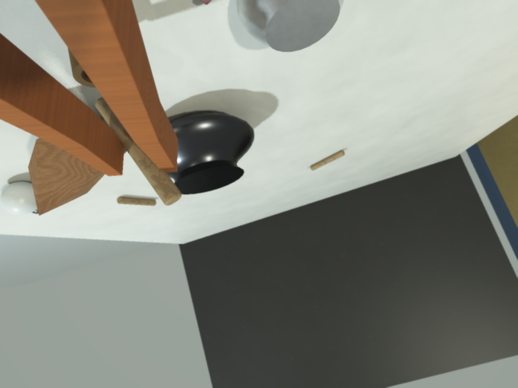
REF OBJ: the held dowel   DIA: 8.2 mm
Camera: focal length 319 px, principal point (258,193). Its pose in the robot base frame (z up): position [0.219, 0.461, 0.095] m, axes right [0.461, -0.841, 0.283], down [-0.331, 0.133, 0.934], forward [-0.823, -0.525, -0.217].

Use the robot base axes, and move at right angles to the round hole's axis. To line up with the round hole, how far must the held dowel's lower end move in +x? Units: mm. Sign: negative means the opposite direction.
6.8

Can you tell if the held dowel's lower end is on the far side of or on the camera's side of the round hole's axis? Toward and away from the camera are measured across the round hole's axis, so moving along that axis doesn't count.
far side

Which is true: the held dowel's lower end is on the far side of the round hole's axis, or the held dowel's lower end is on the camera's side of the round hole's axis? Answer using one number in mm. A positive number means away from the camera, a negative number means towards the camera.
7.0

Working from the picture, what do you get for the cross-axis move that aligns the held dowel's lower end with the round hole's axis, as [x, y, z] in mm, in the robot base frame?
[6.8, 1.9, 0.0]

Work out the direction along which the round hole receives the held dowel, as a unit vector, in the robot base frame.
[0.00, 0.00, -1.00]

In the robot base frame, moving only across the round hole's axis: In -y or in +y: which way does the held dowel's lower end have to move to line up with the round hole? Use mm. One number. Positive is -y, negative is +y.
-1.9

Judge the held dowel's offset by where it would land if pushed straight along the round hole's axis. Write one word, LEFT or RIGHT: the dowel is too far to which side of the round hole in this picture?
RIGHT

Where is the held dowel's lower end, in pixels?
(103,101)

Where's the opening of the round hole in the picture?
(96,75)

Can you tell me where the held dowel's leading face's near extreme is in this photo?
(102,96)

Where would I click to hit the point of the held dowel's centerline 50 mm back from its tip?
(168,193)

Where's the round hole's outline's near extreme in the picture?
(94,67)

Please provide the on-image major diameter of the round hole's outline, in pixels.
25 px

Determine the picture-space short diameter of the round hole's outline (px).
14 px

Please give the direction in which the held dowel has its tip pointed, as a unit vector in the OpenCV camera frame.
[-0.59, -0.80, 0.10]

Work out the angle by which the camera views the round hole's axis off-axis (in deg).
53°

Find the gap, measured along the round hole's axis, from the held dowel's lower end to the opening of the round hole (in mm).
8.0 mm

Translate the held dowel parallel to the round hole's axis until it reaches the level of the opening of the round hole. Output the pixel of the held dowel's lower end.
(100,85)

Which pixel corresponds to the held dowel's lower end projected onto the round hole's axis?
(99,91)

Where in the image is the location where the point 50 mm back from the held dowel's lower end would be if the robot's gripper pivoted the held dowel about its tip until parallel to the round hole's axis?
(125,210)
